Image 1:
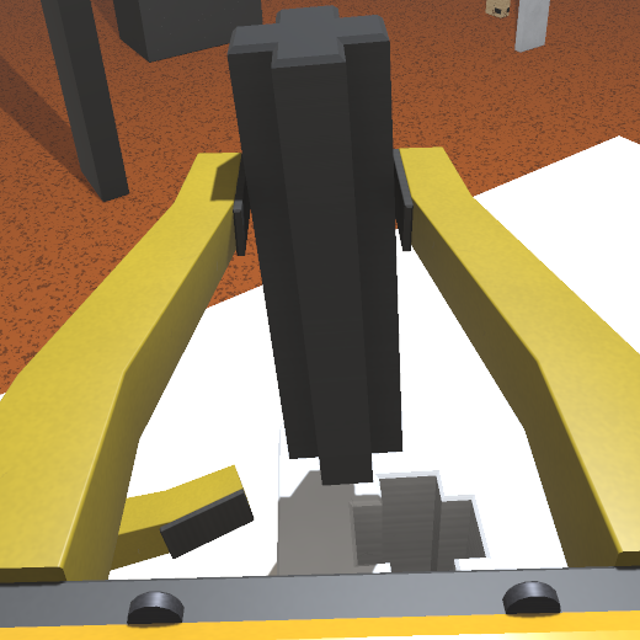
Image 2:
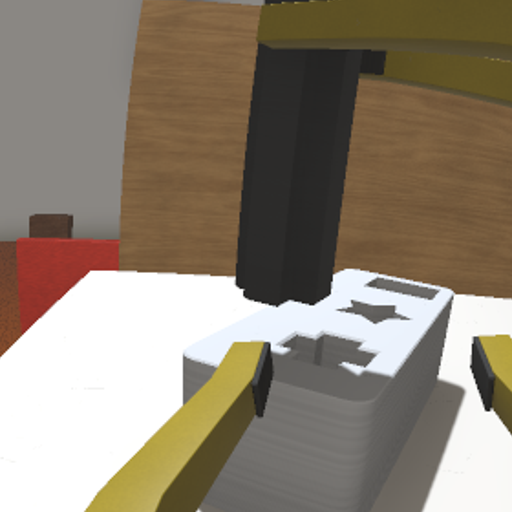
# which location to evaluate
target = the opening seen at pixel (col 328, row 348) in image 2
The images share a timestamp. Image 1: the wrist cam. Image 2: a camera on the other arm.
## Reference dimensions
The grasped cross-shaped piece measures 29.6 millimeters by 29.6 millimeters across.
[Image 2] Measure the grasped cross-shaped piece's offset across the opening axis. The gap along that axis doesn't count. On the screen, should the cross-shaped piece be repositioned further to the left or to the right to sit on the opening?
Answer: It should be repositioned further to the right.
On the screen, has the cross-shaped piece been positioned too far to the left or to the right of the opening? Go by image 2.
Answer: It has been positioned too far to the left.
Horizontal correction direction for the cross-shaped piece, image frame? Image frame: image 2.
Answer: right
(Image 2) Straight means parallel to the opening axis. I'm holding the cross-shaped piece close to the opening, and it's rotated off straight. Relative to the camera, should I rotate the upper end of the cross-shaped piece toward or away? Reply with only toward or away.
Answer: away
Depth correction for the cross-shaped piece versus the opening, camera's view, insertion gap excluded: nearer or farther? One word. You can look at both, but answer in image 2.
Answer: farther
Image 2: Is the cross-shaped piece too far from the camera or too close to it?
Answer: Too close to the camera, by 12.2 mm.
